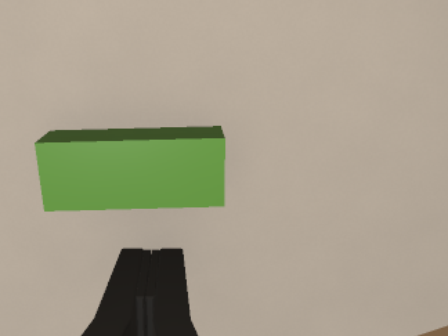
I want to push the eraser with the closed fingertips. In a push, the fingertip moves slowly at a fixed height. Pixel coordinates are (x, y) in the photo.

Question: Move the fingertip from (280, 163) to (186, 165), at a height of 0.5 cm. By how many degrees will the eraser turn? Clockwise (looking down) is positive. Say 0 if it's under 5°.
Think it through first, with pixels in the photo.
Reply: In the photo, it goes mostly left.
The center of mass is at (135, 167).
The push's line passes through the center of mass.
Pushing left, through the center of mass, slides it with almost no turn.
Answer: 0
